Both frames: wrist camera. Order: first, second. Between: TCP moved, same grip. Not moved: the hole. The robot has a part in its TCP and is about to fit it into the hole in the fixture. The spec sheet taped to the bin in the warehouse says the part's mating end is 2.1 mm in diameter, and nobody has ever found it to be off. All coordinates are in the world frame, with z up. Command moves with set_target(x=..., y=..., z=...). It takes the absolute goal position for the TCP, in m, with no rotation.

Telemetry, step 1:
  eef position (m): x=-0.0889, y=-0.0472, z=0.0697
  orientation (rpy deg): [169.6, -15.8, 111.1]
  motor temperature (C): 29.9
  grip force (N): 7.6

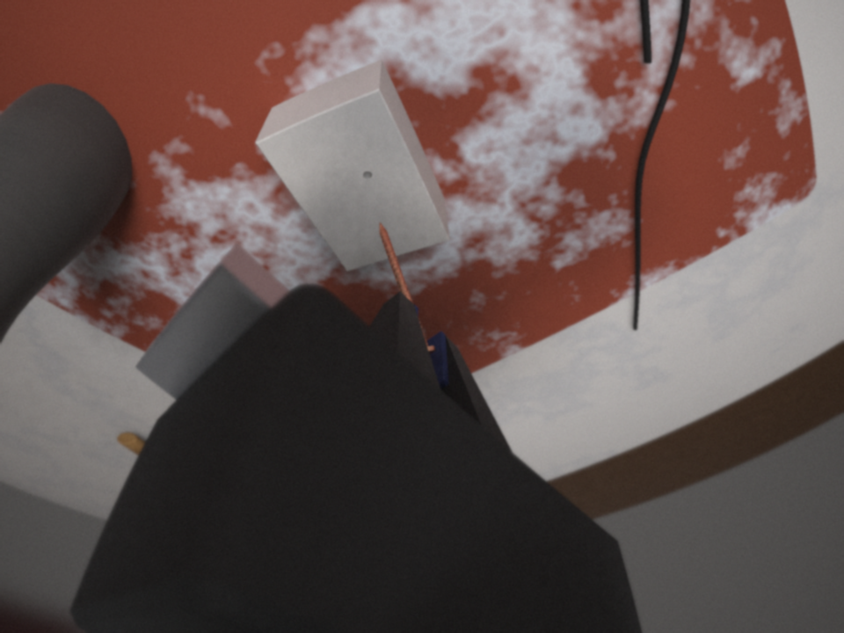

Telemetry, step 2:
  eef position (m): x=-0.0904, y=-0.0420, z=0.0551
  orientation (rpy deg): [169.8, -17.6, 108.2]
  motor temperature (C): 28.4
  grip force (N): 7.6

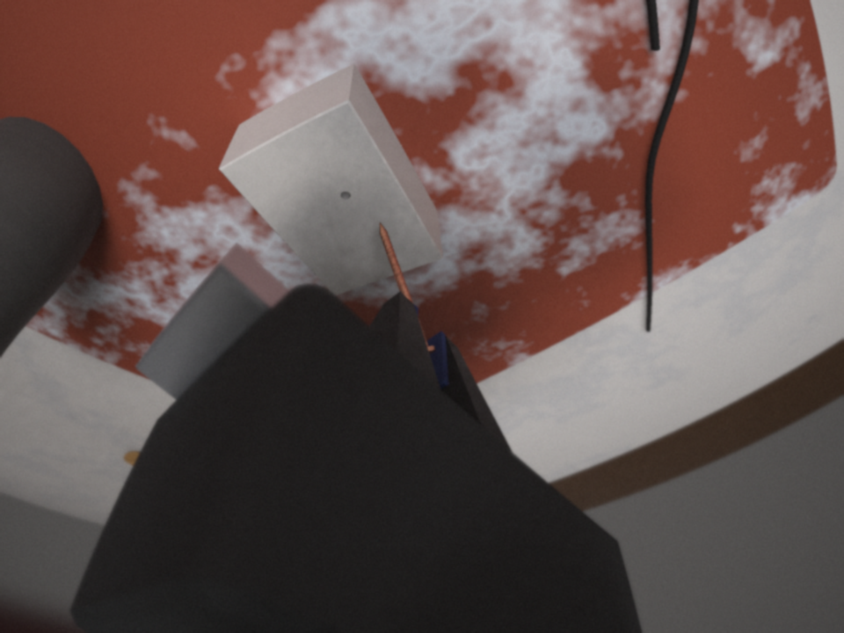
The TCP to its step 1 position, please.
set_target(x=-0.0889, y=-0.0472, z=0.0697)
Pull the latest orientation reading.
[169.8, -17.6, 108.2]
